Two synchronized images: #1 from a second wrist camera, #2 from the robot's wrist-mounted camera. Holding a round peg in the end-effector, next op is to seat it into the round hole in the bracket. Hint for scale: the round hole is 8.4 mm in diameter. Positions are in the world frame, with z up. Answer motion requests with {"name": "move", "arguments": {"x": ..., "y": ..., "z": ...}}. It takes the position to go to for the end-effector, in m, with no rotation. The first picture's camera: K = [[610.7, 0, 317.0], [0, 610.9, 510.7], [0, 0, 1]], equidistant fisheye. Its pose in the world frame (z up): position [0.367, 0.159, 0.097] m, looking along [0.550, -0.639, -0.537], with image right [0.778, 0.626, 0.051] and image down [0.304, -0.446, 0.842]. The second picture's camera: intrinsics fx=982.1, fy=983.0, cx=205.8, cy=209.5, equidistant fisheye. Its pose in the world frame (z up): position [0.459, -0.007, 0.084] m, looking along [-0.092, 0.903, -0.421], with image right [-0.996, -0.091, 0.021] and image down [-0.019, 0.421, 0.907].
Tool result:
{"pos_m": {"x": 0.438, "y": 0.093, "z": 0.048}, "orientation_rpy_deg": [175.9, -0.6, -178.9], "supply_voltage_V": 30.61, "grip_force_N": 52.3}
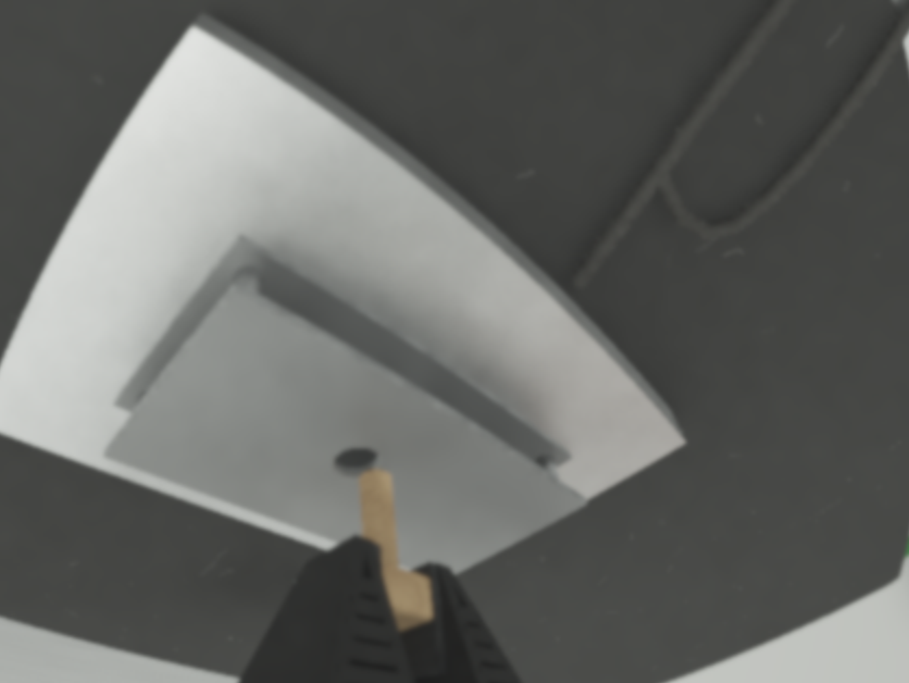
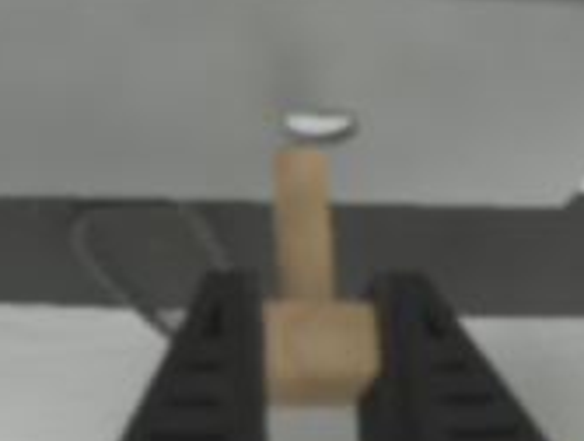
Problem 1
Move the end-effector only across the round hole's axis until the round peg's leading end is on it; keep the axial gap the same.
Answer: {"name": "move", "arguments": {"x": 0.435, "y": 0.091, "z": 0.048}}

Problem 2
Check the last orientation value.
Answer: [175.9, -0.6, -178.9]
